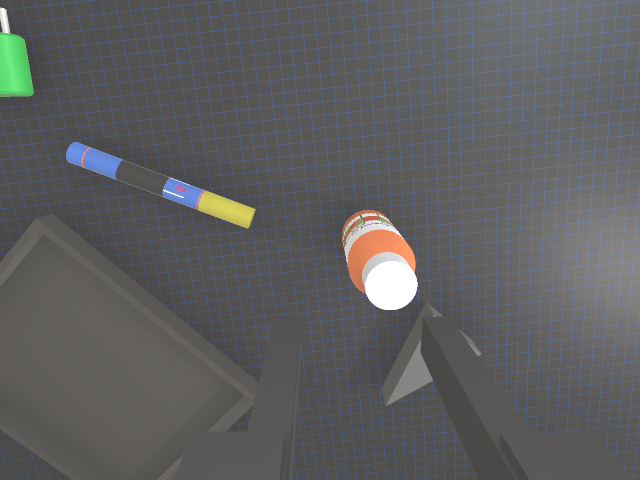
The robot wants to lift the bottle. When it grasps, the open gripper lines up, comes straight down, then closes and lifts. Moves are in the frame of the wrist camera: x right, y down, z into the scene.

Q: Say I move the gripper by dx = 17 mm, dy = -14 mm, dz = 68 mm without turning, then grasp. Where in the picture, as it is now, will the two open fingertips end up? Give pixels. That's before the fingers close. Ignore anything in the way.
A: [337, 279] and [421, 279]

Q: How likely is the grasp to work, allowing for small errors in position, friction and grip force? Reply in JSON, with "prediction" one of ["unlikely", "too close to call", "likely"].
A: {"prediction": "likely"}

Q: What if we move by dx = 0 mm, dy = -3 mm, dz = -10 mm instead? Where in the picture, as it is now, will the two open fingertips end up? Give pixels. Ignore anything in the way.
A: [300, 329] and [427, 330]

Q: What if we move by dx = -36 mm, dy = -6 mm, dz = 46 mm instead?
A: [233, 299] and [326, 300]
